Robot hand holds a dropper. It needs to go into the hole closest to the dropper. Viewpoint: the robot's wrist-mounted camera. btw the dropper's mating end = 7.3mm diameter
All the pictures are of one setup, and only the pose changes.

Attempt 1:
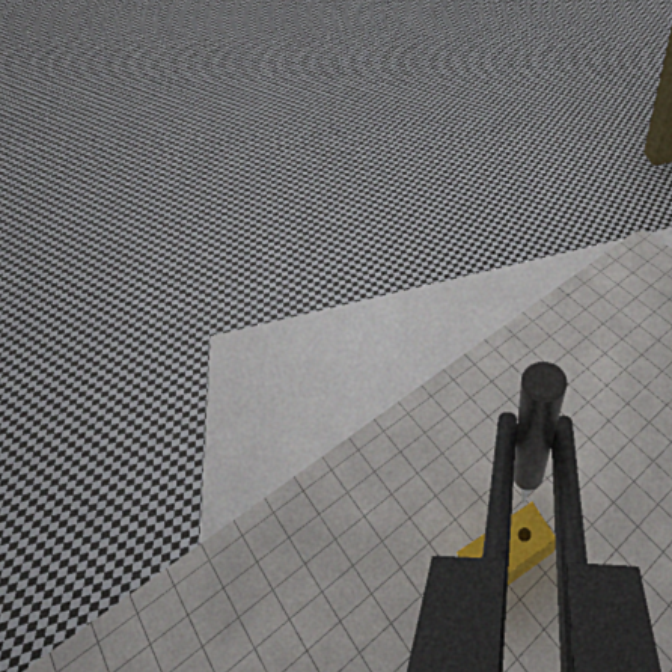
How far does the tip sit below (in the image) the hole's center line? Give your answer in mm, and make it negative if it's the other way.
-0.3
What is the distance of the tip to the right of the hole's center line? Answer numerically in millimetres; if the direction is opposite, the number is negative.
0.0
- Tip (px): [523, 500]

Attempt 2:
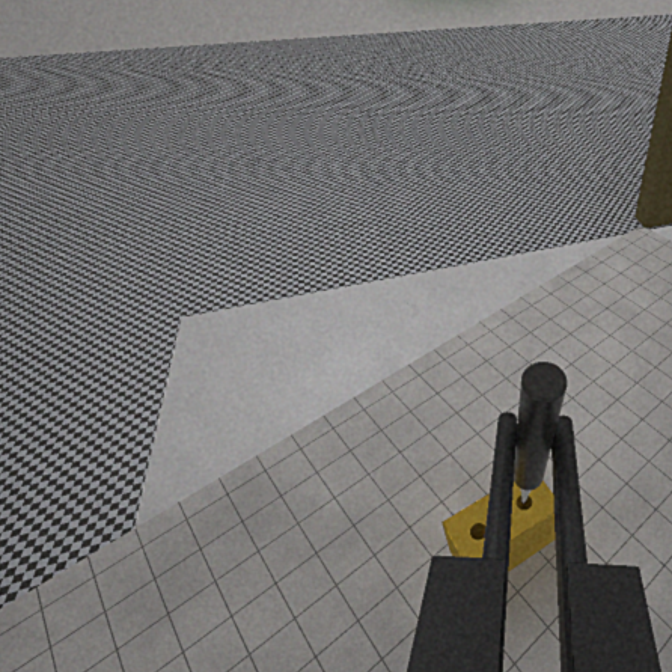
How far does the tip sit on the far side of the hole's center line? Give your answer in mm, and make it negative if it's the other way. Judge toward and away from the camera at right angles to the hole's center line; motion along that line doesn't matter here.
-3.3
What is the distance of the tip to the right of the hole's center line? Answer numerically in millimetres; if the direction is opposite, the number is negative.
-0.2
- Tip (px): [523, 500]

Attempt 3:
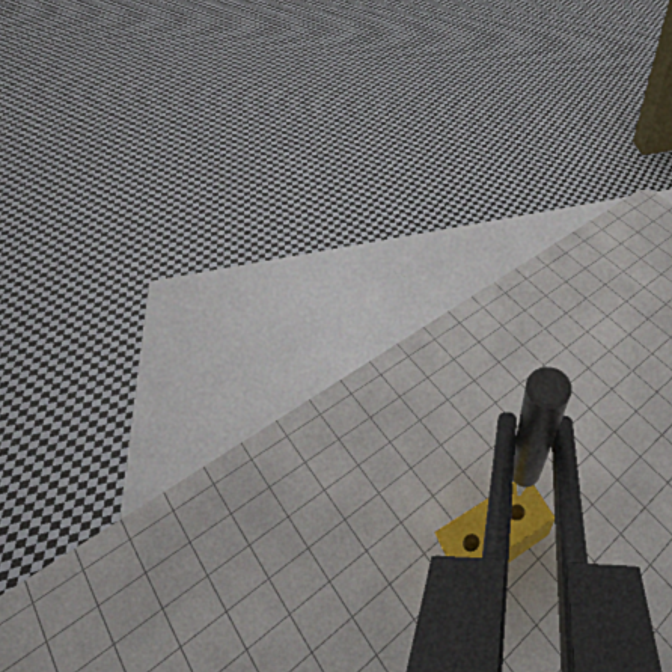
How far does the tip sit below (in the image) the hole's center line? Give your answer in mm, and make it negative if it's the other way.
-4.9
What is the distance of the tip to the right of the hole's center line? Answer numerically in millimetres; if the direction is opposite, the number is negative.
0.3
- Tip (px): [518, 494]

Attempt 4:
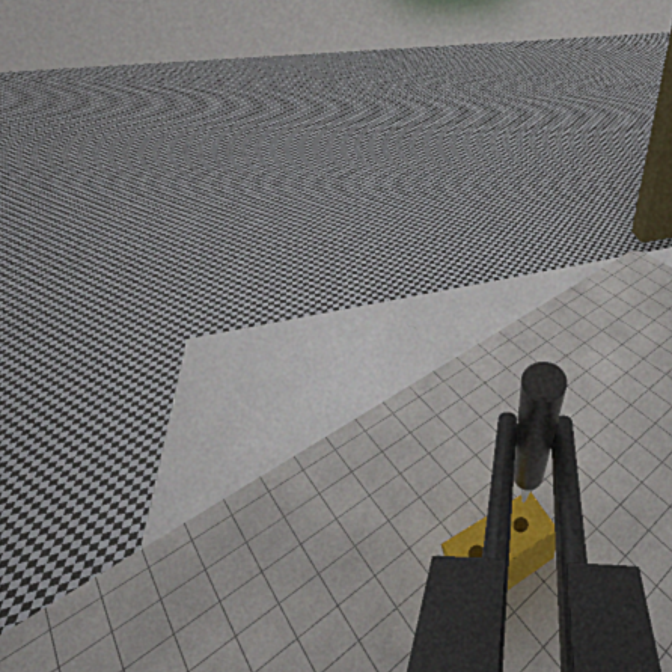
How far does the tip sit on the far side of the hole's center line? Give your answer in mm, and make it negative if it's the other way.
0.4
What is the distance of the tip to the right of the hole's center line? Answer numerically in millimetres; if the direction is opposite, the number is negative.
1.3
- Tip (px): [523, 500]

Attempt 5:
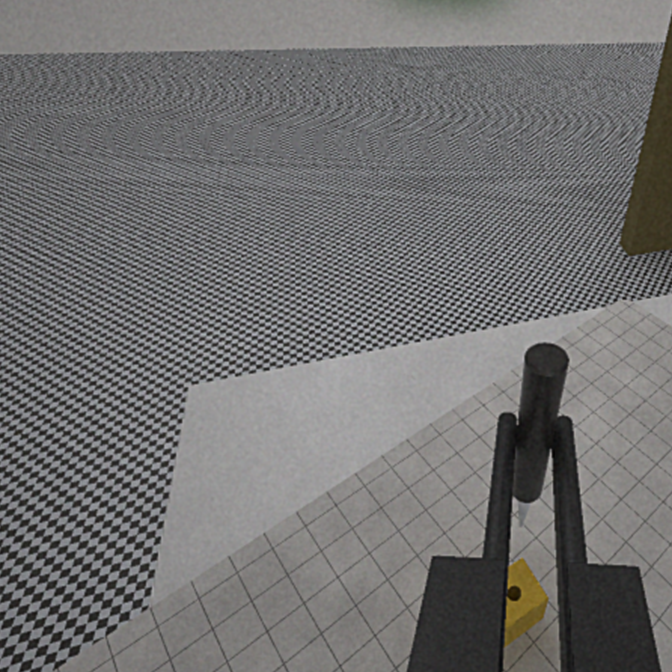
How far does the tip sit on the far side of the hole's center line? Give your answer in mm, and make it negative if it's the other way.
6.8
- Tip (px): [520, 525]

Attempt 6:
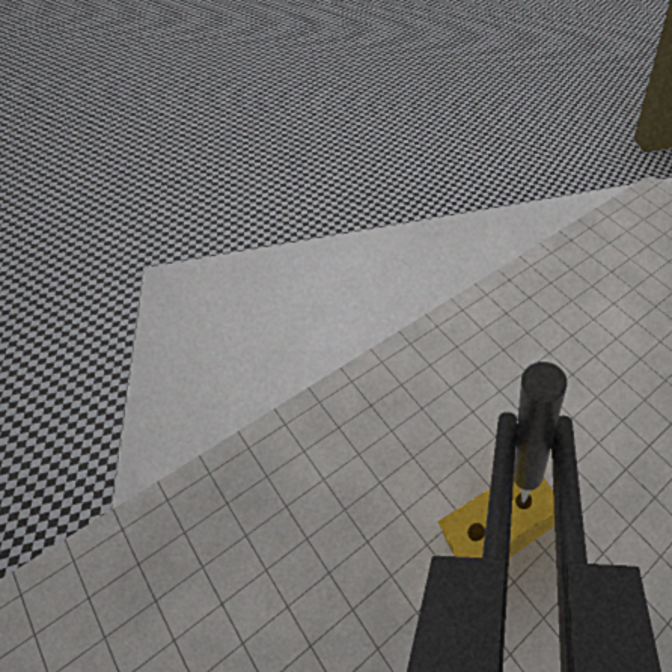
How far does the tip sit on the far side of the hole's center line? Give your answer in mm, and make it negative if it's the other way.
0.0
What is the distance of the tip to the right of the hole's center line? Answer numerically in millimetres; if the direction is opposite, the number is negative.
0.0
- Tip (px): [523, 500]

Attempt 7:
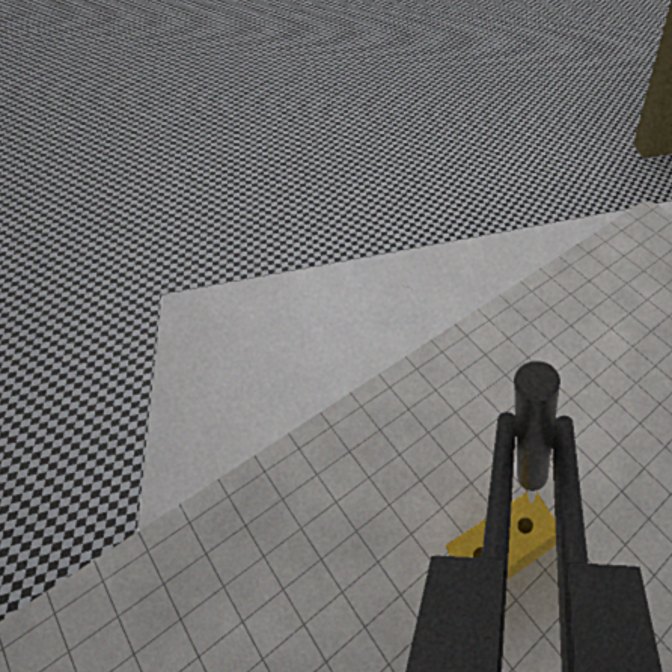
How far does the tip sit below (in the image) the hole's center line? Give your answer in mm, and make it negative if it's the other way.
-5.4
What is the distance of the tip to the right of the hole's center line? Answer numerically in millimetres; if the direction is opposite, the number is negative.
1.6
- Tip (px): [531, 501]
